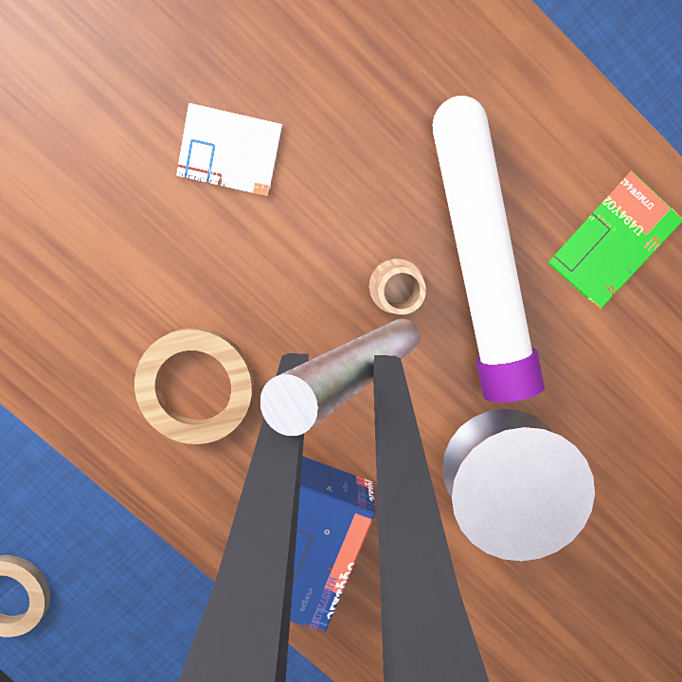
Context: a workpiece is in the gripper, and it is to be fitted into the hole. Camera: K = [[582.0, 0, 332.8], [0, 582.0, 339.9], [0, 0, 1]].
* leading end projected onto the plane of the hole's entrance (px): (401, 335)
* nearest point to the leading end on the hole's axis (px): (403, 291)
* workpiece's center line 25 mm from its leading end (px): (380, 349)
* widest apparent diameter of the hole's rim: 37 px
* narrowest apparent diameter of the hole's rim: 36 px

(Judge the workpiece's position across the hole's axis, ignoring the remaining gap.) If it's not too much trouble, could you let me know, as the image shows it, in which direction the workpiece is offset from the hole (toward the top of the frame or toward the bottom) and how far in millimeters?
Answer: Toward the bottom of the frame, 14.2 mm

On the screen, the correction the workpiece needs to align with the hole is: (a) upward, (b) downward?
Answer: (a) upward
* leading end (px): (402, 336)
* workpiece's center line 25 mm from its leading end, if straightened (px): (411, 351)
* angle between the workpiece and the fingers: 34.6 degrees
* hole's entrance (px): (402, 291)

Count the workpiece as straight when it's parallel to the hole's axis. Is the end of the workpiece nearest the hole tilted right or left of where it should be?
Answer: right

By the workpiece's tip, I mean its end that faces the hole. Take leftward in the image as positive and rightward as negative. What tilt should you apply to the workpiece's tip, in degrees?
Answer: 19.5°

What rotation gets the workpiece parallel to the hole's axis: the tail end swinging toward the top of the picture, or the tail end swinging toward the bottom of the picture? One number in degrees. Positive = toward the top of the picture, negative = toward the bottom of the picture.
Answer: -0.5
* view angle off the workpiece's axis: 16.2 degrees
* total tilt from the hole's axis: 19.5 degrees
